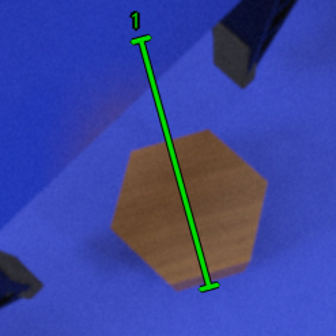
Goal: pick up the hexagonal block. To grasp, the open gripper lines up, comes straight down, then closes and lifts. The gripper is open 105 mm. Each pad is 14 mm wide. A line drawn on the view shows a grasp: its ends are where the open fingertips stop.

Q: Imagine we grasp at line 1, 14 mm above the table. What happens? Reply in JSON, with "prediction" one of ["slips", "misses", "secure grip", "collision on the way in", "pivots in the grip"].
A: {"prediction": "secure grip"}
